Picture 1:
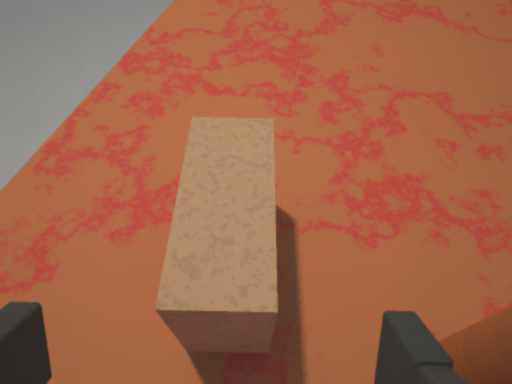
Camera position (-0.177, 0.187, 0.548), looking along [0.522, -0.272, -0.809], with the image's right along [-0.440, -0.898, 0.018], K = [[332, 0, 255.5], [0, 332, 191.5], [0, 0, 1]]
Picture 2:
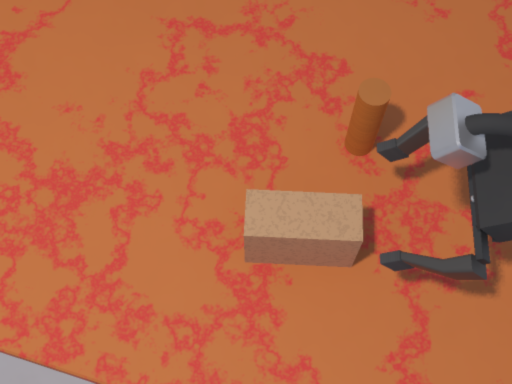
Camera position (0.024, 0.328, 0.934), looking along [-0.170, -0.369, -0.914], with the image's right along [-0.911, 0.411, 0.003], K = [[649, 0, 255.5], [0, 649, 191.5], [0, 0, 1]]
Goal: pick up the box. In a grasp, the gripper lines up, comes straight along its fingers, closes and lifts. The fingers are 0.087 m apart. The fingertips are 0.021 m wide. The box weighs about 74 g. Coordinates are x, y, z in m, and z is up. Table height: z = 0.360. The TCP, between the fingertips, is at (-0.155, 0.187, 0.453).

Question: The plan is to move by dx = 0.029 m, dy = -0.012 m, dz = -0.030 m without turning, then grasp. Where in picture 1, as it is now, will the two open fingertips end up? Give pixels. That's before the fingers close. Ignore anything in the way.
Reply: (109, 271) and (331, 276)

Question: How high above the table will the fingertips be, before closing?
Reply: 0.063 m

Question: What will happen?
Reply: It's held firmly, and lifts cleanly.

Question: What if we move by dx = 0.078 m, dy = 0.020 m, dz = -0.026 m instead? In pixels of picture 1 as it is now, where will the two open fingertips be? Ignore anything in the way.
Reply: (8, 202) and (209, 207)
